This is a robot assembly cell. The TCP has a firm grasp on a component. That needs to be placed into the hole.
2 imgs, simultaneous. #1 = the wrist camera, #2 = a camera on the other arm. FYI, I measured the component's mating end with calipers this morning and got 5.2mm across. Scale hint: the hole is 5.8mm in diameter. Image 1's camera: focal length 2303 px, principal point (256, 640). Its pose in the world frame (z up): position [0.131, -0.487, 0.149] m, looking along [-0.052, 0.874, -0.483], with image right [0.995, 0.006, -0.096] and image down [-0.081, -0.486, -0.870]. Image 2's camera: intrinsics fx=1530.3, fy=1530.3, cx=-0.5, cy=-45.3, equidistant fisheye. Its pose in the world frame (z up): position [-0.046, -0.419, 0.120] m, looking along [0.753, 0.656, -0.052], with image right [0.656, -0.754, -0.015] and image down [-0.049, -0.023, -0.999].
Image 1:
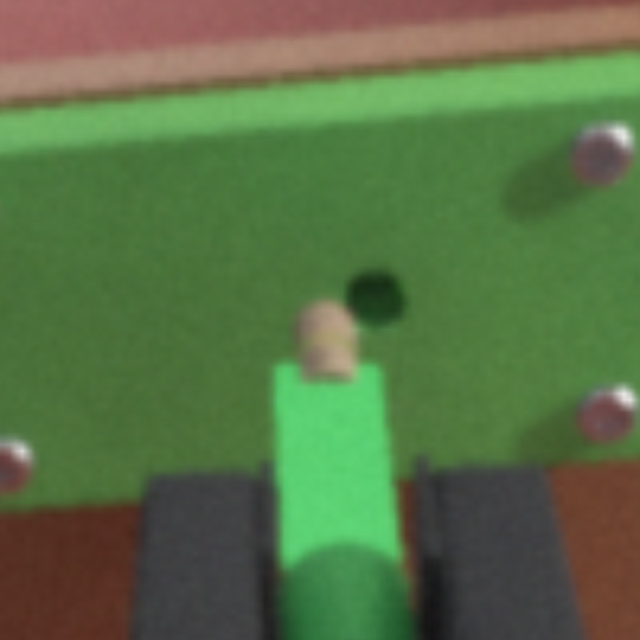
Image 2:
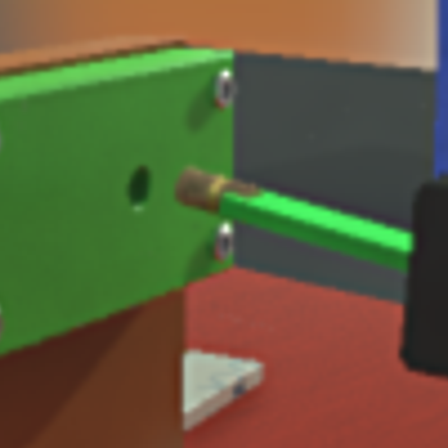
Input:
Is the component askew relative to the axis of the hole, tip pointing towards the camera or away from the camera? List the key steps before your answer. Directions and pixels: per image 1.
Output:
If it were straight, the component would be seen about 21° from end-on
It's seen about 30° from end-on
Its rear end leans 30 - 21 = 9° away from the camera, so its tip points towards the camera
=> towards

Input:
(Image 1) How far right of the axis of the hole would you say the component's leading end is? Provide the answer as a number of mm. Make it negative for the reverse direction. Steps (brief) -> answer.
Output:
Tip at (322, 327), hole at (373, 302)
Gap along the axis ≈ 11.0 mm
Pushed straight in, it lands at (320, 282)
Its miss has a component of 51.4 px left
Scale that way ≈ 11.09 px/mm
Offset = 51.4 / 11.09 = 4.6 mm
=> -4.6

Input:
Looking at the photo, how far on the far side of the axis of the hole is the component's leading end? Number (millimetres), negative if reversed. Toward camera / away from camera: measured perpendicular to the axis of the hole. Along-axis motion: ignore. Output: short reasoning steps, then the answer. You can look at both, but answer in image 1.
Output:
Image 1: tip at (322, 327), hole at (373, 302)
Image 2: tip at (184, 185), hole at (140, 187)
Let g be the gap along the axis, d the offset away from image 1's camera, and s the offset to the right in image 1
s ≈ -4.6 mm
In image 1 it looks 1.6 mm out along the axis: 0.36 g + 0.93 d + 0.03 s = 1.6
In image 2 it looks 6.1 mm out along the axis: 0.82 g + 0.14 d + 0.56 s = 6.1
Solving: g = 11.0 mm, d = -2.4 mm
=> -2.4
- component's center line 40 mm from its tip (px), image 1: (344, 604)
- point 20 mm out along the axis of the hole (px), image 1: (382, 388)
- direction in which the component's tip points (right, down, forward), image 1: [-0.02, -0.61, 0.79]
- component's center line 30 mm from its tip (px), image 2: (373, 242)
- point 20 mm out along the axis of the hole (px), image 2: (256, 203)
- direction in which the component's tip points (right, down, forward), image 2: [-0.75, -0.17, 0.64]
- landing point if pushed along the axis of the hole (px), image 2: (121, 177)
